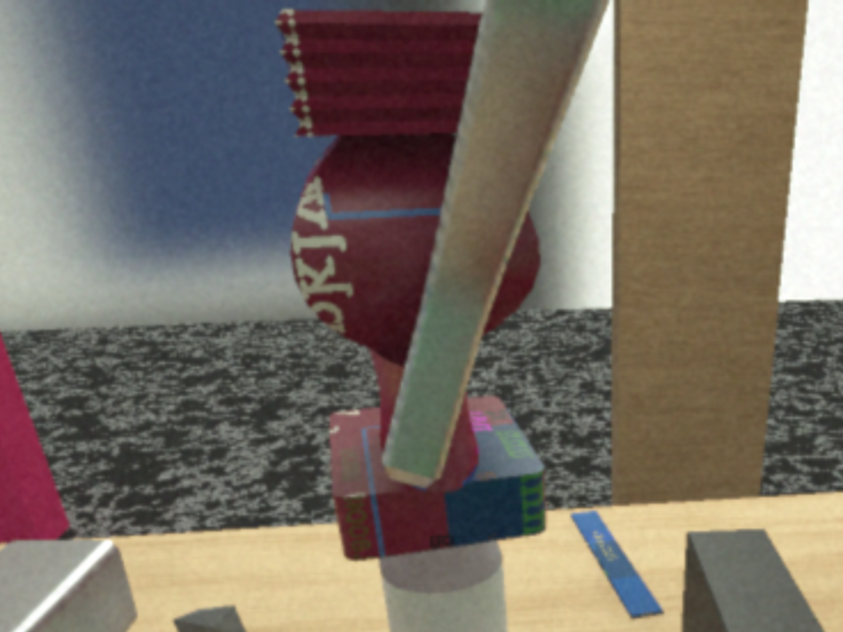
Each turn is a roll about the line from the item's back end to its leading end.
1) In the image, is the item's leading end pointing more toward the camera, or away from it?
away
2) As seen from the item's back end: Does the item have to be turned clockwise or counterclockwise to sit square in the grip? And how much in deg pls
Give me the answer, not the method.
clockwise, 9 deg
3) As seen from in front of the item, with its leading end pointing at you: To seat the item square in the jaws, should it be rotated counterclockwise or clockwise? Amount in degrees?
counterclockwise, 9 deg
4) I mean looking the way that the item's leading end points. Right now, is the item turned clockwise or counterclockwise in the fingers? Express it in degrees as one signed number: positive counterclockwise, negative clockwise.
+9
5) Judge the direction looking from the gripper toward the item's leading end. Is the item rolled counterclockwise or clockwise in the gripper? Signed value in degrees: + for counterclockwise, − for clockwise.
+9
